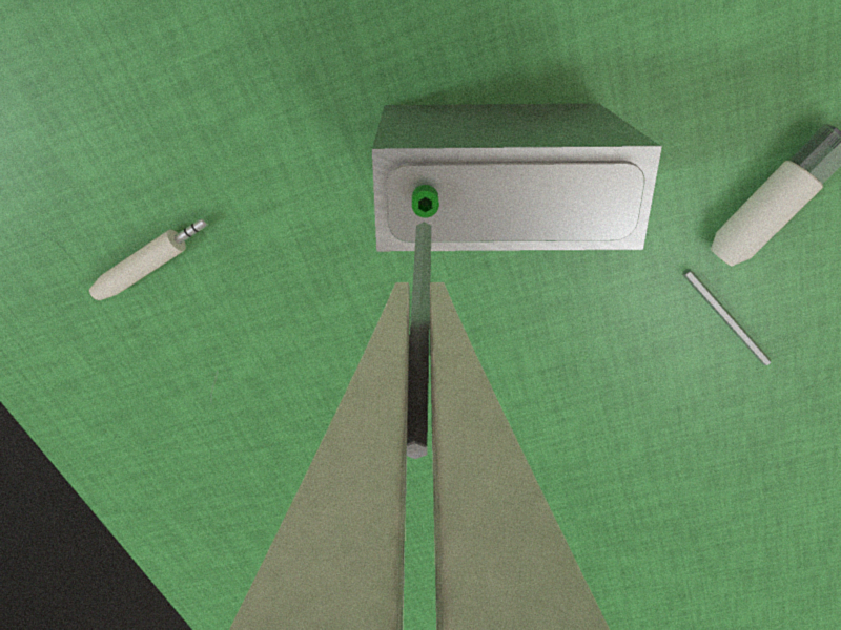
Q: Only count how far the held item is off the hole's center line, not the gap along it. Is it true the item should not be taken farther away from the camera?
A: No
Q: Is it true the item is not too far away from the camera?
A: Yes
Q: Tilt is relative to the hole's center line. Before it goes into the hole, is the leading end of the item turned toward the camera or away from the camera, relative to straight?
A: toward
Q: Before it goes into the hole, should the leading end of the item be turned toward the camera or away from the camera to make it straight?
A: away
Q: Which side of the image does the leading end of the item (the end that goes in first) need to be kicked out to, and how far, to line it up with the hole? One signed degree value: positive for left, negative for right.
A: 1.7°
